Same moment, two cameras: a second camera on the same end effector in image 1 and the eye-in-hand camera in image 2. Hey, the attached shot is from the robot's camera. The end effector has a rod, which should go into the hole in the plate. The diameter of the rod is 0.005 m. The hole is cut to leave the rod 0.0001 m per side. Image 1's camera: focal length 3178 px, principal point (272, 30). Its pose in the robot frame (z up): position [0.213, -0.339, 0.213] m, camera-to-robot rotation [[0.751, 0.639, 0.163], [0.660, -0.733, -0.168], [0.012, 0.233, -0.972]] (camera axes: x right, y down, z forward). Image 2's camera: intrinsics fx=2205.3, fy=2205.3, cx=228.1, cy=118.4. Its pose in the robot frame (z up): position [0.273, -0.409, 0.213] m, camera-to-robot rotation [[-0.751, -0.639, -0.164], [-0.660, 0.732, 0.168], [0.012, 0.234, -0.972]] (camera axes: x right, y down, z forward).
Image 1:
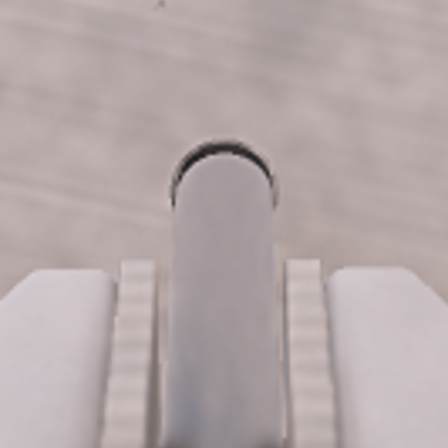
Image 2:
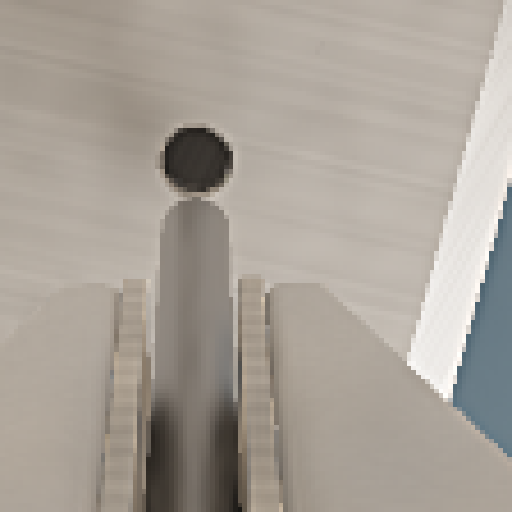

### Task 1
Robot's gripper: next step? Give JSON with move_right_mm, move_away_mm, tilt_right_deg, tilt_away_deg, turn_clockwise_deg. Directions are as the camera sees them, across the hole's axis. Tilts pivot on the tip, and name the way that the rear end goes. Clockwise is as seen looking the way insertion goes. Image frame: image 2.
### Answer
{"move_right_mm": 0.0, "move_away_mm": -2.5, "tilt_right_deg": 0, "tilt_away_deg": 0, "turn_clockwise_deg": 0}
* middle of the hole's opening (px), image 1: (224, 191)
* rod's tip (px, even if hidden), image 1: (224, 196)
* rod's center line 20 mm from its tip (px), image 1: (223, 322)
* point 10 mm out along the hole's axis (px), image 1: (224, 246)
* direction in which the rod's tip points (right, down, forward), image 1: [-0.01, -0.23, 0.97]
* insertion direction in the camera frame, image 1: [-0.01, -0.23, 0.97]
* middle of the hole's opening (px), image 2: (195, 161)
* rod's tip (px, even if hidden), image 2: (195, 227)
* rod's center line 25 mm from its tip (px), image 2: (194, 339)
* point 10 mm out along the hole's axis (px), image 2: (195, 195)
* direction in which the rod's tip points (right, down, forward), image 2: [-0.01, -0.23, 0.97]
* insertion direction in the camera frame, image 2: [-0.01, -0.23, 0.97]
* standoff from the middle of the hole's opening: 9.6 mm
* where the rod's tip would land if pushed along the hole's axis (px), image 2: (195, 192)
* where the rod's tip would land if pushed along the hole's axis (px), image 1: (225, 146)
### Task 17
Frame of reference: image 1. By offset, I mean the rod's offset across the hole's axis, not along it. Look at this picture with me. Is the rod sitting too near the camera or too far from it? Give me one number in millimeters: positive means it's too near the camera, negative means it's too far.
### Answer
+2.5 mm
